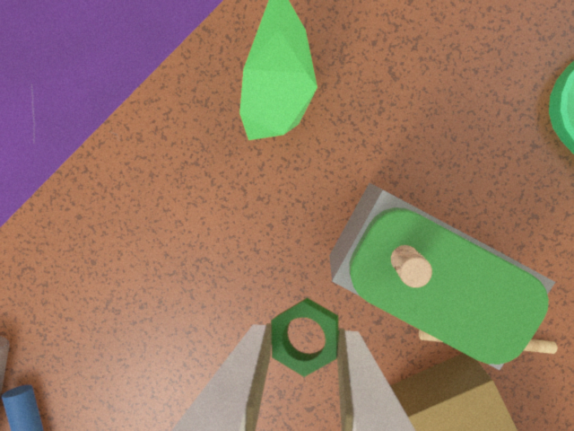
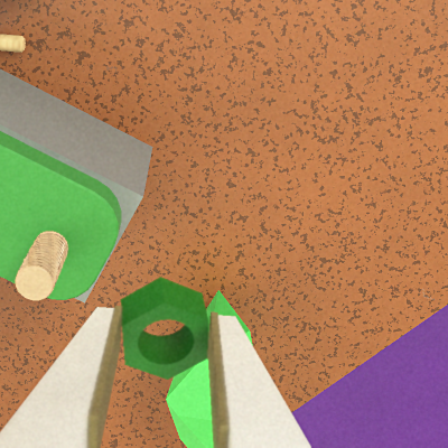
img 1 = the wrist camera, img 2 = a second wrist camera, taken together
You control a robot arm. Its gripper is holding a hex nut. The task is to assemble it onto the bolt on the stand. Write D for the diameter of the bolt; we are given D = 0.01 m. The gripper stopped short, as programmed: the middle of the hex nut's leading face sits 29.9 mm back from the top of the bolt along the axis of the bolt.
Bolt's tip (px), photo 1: (416, 272)
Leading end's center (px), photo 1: (308, 332)
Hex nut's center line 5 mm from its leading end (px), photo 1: (305, 336)
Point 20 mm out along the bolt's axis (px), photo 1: (429, 289)
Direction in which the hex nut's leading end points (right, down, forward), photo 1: [0.18, 0.00, 0.98]
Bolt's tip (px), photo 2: (34, 284)
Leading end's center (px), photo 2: (162, 314)
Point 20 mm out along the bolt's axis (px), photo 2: (14, 326)
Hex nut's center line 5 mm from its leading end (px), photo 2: (164, 330)
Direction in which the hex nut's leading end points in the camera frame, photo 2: [-0.05, -0.45, 0.89]
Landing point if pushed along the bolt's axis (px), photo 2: (167, 251)
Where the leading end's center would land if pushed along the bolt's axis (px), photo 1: (309, 300)
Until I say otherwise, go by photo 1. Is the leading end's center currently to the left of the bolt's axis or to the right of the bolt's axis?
Left
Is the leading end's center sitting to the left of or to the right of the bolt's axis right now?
Left
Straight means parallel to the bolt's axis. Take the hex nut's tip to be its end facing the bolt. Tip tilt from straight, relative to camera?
10° away from the camera.
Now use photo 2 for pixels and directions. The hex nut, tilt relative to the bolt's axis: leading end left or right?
Left
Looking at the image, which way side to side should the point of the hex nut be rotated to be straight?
Right
